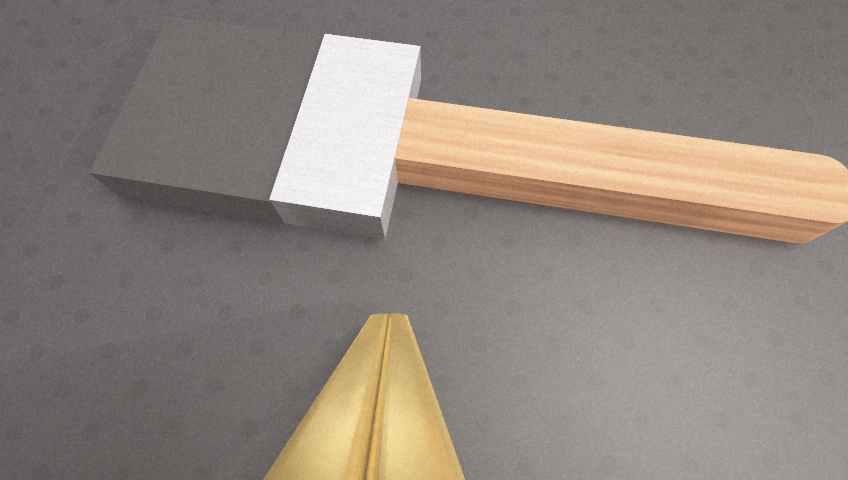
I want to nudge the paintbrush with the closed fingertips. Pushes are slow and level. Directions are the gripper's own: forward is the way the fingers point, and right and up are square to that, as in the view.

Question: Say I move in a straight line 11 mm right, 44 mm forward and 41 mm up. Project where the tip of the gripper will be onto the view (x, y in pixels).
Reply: [434, 98]

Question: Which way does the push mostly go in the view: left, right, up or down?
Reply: up

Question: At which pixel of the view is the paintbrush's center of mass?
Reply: [396, 139]

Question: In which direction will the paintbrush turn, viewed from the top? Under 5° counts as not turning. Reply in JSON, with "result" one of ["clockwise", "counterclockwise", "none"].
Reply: {"result": "counterclockwise"}
